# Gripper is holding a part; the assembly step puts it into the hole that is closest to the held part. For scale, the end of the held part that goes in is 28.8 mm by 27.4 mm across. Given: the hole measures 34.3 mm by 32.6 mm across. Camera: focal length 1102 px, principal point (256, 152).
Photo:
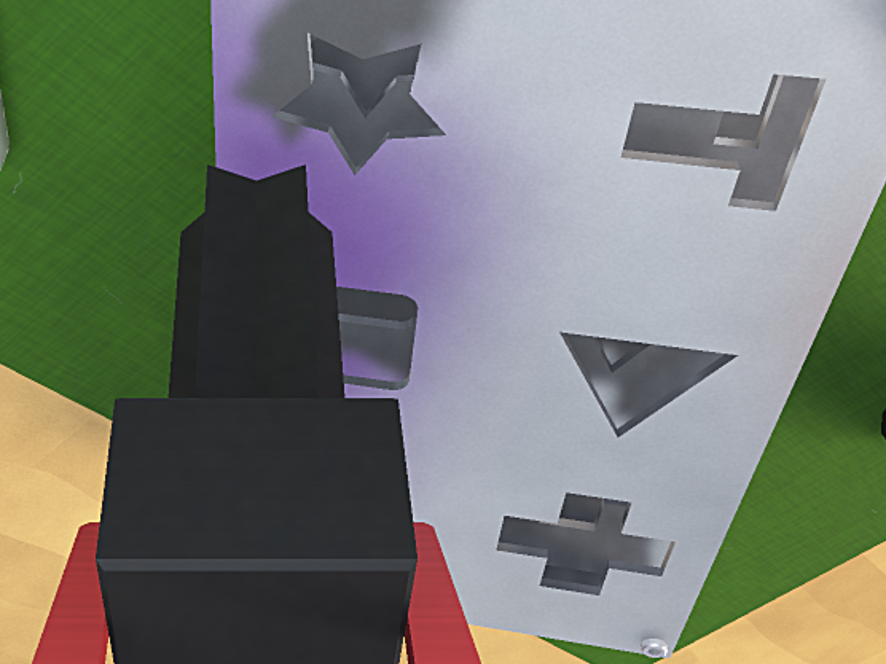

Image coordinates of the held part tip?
(256, 211)

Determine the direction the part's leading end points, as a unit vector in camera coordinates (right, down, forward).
[0.00, -0.64, 0.77]

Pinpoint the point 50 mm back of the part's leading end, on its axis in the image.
(256, 434)

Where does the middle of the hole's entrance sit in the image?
(359, 102)

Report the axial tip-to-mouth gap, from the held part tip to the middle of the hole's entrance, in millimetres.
19.9 mm

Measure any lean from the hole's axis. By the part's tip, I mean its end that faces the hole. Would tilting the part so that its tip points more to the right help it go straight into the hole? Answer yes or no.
yes

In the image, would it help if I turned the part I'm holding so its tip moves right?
Yes

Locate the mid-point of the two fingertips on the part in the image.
(256, 531)

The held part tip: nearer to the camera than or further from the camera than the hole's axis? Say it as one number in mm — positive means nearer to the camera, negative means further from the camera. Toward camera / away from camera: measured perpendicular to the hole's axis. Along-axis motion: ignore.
-15.7

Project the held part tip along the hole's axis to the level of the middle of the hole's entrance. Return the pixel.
(274, 148)
